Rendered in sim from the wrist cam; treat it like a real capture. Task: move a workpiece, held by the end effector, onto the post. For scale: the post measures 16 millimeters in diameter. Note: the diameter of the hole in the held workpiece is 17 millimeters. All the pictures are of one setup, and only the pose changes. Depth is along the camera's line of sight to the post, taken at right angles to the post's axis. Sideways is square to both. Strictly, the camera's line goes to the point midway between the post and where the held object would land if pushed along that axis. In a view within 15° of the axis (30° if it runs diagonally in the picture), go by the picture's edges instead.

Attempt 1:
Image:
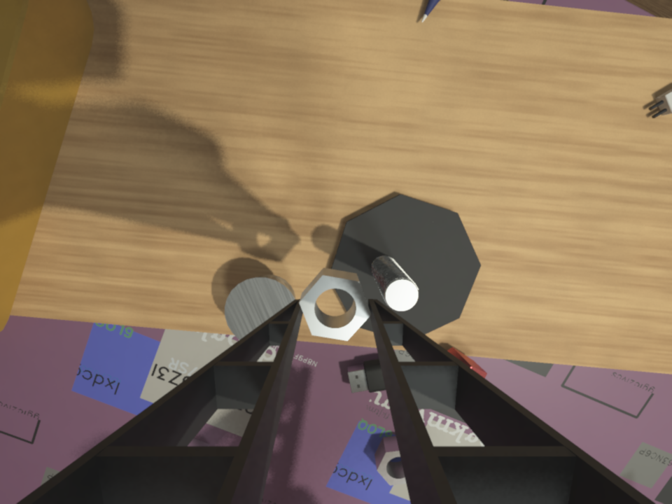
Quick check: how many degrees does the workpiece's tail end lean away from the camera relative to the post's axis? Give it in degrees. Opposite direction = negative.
0

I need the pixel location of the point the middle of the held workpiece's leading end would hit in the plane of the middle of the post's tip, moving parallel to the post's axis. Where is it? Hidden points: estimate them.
(334, 297)

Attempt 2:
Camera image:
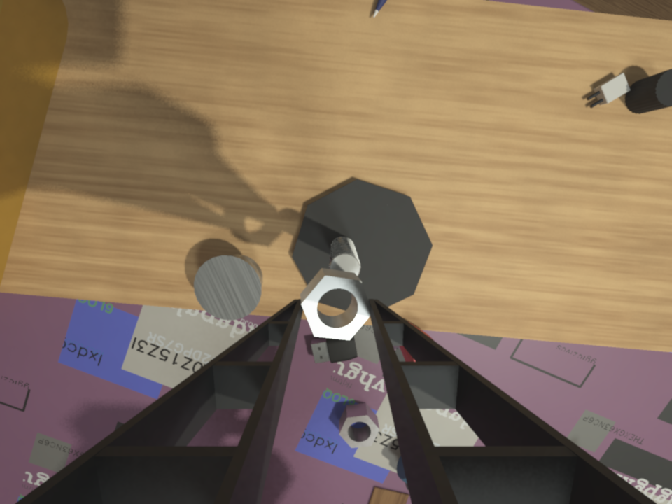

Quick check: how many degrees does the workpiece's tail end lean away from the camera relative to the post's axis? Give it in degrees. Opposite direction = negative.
-1

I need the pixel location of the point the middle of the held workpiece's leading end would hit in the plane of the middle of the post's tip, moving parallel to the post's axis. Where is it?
(333, 285)

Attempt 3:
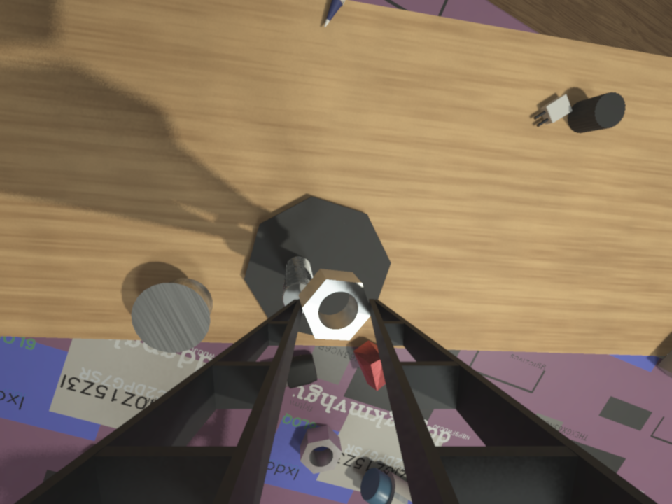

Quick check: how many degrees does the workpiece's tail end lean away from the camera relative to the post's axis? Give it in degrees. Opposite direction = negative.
5

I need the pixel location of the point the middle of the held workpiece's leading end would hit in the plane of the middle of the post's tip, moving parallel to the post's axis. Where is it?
(329, 292)

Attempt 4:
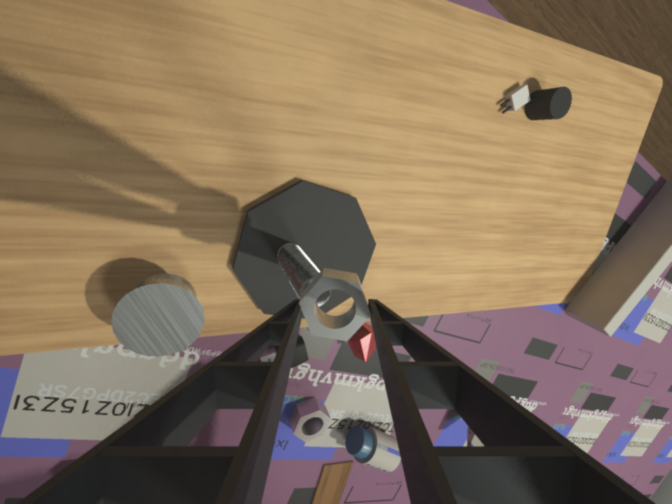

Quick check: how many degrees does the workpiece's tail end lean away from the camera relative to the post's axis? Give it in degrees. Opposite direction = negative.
-18

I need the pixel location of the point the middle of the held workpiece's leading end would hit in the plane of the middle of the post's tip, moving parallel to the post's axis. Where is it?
(328, 289)

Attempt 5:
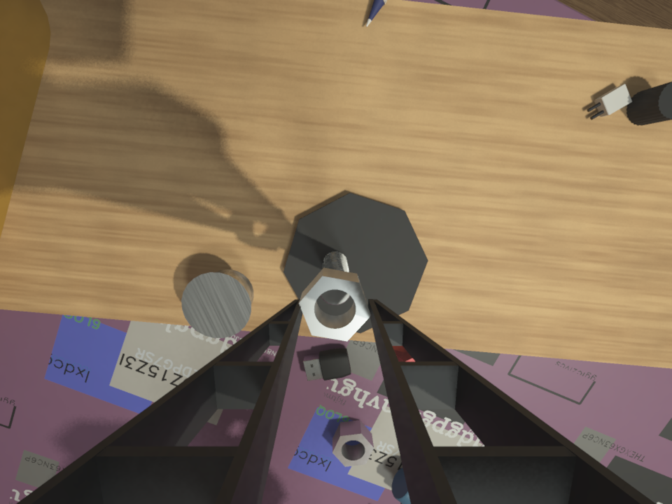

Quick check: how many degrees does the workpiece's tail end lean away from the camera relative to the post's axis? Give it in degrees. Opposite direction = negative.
0

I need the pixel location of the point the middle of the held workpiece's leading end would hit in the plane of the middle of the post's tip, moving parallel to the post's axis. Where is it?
(335, 290)

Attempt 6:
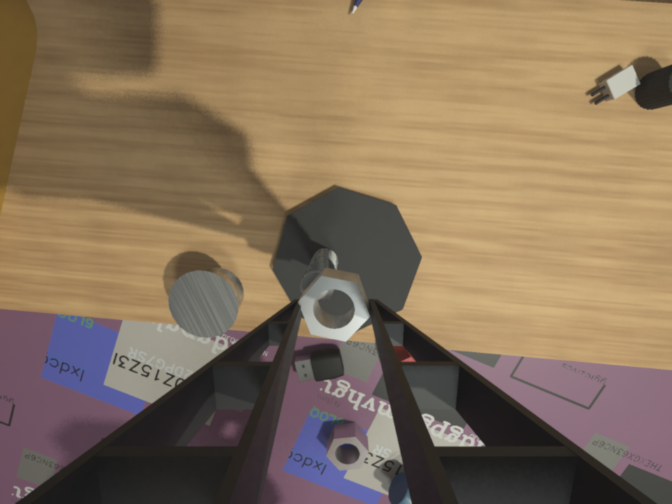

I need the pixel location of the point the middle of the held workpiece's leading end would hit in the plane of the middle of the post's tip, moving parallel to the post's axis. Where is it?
(336, 294)

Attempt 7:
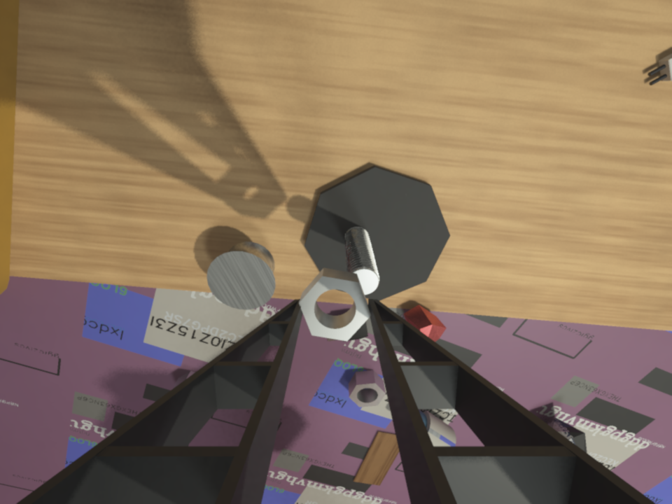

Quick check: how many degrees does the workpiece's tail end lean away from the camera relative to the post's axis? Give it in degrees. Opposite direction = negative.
-14

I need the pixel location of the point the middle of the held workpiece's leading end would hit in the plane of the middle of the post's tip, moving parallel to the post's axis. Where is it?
(335, 280)

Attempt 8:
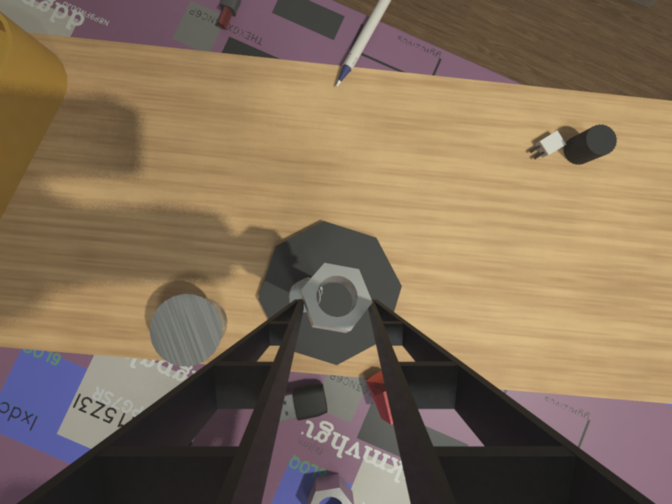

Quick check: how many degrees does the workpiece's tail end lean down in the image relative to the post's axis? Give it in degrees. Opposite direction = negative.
-15

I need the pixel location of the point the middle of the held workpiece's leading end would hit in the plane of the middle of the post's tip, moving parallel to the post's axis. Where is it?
(333, 298)
